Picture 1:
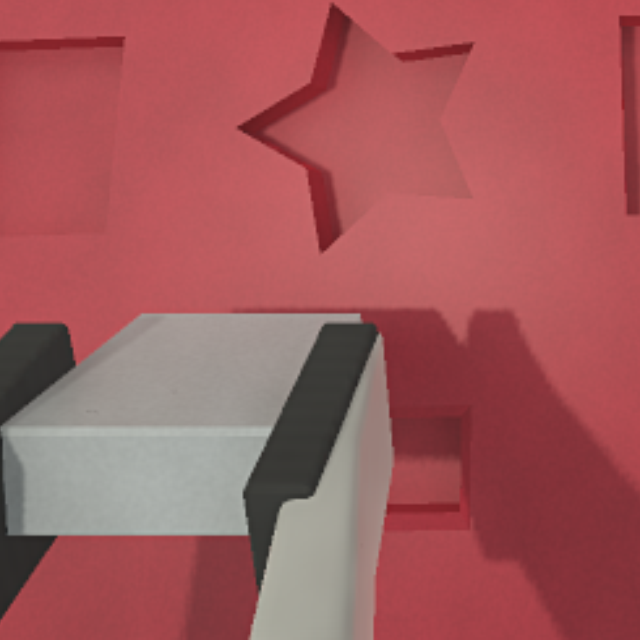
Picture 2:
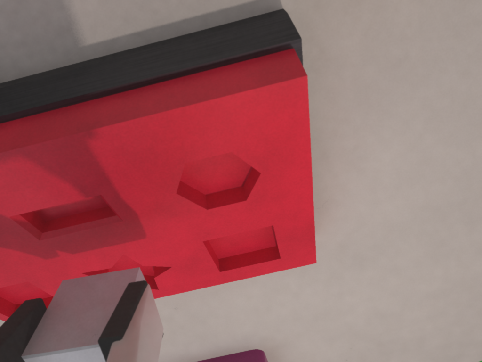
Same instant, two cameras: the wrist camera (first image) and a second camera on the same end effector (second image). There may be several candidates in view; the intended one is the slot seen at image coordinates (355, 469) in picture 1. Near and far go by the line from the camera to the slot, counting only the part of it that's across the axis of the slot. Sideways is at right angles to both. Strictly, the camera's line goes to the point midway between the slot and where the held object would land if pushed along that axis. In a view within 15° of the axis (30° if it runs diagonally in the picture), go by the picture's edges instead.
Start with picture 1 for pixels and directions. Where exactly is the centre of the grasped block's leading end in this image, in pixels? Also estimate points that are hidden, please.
[254, 354]
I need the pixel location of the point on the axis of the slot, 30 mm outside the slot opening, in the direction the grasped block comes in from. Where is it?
[281, 521]
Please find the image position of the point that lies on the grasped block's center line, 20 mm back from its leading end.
[190, 427]
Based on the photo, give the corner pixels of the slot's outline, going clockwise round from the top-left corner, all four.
[256, 424], [458, 418], [457, 515], [250, 520]
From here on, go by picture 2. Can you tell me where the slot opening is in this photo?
[68, 219]
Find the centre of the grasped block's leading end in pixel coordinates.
[107, 283]
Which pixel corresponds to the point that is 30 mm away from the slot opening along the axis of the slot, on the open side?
[51, 292]
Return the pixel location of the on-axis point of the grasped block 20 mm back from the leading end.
[89, 328]
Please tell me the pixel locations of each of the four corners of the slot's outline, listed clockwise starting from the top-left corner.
[17, 218], [98, 199], [116, 219], [41, 237]
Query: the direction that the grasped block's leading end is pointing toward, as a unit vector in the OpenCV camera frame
[-0.04, -0.51, 0.86]
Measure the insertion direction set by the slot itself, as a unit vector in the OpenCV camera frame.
[-0.14, -0.74, 0.65]
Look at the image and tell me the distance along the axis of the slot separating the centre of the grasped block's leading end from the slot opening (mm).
20.7
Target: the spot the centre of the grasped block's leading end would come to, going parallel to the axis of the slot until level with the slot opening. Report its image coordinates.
[113, 238]
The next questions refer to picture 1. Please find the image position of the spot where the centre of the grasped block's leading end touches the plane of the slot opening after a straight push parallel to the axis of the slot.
[307, 341]
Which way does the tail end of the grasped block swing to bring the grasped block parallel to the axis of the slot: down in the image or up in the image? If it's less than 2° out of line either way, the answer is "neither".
Up
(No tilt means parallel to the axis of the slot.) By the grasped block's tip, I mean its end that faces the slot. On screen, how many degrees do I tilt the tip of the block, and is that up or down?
18°, down
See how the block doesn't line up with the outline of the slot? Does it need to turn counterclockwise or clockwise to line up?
counterclockwise
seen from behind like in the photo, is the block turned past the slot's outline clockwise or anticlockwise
clockwise
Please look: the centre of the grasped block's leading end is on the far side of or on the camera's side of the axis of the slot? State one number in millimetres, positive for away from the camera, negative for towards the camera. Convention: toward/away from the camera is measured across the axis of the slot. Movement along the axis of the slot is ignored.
0.7
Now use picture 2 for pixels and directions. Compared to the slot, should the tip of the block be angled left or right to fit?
Left.
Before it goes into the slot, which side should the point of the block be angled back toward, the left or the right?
It should be angled back toward the left.
